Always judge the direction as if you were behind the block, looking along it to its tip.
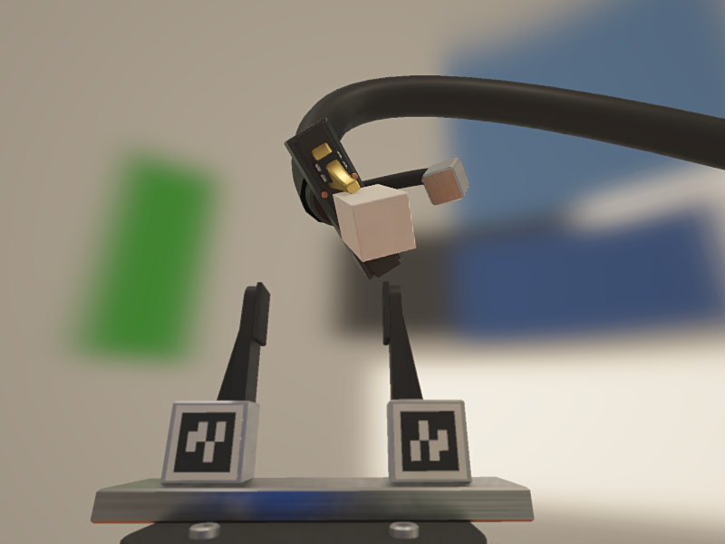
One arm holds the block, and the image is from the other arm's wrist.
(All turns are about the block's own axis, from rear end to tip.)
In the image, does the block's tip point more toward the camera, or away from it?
toward
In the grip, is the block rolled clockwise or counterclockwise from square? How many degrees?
counterclockwise, 19°
